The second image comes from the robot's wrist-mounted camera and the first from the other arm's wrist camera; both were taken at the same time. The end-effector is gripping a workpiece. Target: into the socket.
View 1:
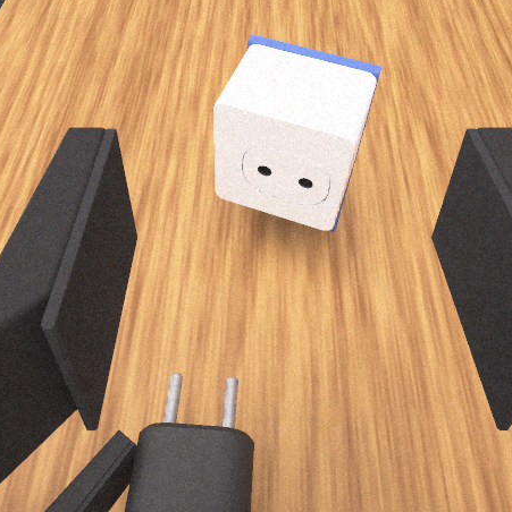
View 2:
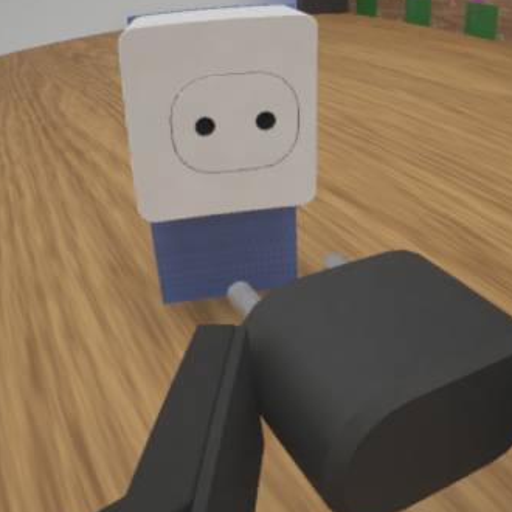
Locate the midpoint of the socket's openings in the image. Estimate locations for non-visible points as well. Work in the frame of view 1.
(285, 177)
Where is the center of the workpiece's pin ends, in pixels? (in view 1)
(204, 376)
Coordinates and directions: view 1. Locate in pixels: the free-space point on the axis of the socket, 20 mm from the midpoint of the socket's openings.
(270, 211)
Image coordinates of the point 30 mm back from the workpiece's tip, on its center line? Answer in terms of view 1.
(192, 474)
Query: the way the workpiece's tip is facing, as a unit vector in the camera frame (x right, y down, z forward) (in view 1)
[0.07, -0.74, 0.66]
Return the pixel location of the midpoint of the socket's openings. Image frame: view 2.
(235, 123)
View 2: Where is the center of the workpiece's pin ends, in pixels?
(286, 276)
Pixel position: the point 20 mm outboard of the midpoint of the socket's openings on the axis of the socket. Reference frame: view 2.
(241, 141)
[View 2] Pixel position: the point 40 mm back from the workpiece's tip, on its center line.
(419, 401)
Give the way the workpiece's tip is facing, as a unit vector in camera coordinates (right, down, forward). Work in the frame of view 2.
[-0.53, -0.53, 0.67]
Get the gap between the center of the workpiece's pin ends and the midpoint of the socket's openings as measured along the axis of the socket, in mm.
91.5 mm
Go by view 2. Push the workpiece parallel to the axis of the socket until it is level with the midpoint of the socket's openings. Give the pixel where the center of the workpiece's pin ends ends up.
(237, 136)
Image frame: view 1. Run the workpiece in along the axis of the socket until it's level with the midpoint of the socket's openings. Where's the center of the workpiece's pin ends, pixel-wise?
(284, 183)
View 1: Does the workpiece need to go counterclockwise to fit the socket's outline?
No
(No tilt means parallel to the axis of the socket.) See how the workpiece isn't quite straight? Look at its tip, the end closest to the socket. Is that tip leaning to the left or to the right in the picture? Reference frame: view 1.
Left
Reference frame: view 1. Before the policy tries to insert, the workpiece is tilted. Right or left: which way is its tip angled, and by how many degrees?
Left, 16 degrees
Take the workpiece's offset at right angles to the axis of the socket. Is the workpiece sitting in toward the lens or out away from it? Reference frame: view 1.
out
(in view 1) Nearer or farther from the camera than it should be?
farther
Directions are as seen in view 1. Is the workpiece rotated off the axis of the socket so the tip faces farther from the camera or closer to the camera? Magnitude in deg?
Farther, 4°
